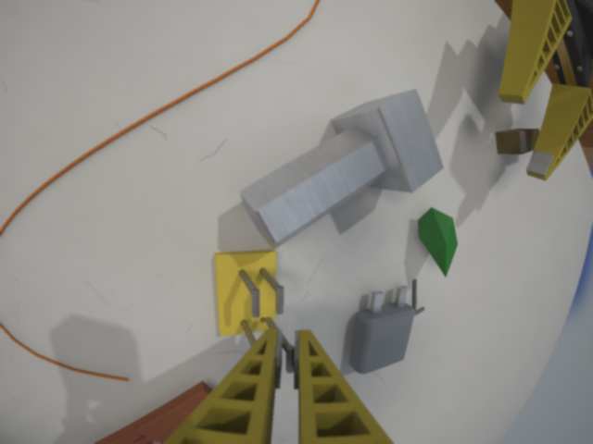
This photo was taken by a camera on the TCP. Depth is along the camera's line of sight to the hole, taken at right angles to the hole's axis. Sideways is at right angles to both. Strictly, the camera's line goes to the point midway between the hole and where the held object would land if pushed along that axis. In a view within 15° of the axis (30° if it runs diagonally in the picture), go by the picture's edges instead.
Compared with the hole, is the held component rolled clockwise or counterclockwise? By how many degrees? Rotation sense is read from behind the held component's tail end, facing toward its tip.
Hard to tell from this view: probably between 5° clockwise and 37° counterclockwise. I'd look again from closer, or from another side.

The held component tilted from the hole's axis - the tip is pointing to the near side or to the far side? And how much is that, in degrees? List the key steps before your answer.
Tip at (267, 319)
30 mm back along its center line: (289, 349)
If it were straight, that would be at (289, 351)
The difference has a component of 1.8 px to the near side
At about 1.75 px/mm, that's 1.8 / 1.75 = 1.0 mm
Its tail end leans asin(1.0 / 30) = 2° that way, so its tip points to the far side
=> 2° to the far side

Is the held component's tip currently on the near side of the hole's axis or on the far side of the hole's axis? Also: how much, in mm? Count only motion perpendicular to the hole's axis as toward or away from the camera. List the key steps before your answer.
Tip at (267, 319), hole at (262, 319)
Gap along the axis ≈ 11.2 mm
Pushed straight in, it lands at (261, 309)
Its miss has a component of 9.4 px to the near side
Scale that way ≈ 1.53 px/mm
Offset = 9.4 / 1.53 = 6.1 mm
=> 6.1 mm to the near side
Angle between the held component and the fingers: 23°
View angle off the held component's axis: 32°
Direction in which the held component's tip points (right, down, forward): [-0.38, -0.14, 0.91]
